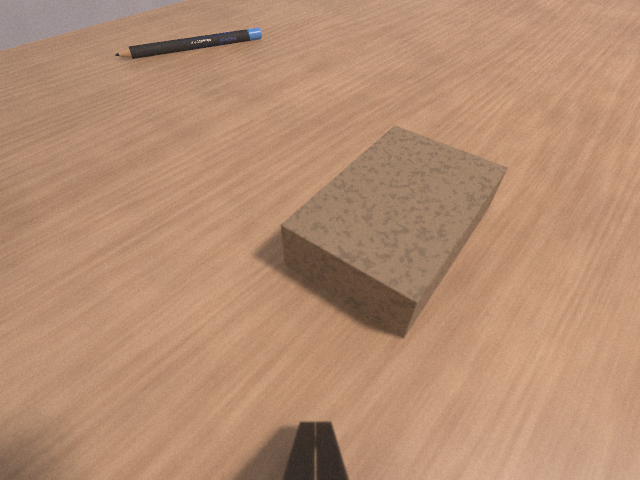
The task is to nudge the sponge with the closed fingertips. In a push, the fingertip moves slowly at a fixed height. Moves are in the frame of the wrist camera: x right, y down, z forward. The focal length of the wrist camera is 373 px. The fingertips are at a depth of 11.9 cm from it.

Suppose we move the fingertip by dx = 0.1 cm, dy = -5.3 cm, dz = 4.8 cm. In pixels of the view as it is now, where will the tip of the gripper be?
[318, 255]

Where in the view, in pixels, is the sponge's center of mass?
[398, 215]

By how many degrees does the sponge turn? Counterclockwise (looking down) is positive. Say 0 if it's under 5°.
-9
